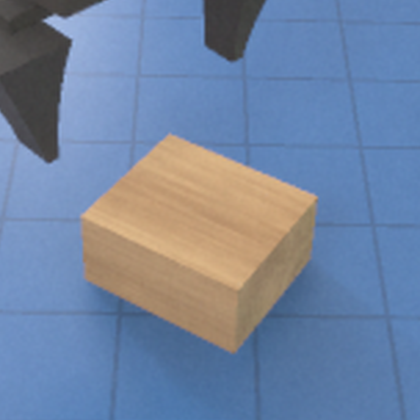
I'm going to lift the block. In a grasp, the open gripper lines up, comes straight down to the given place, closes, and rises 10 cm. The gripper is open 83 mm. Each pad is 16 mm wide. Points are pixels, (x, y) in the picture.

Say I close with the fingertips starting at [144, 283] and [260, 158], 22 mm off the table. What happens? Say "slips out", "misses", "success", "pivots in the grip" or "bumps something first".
success
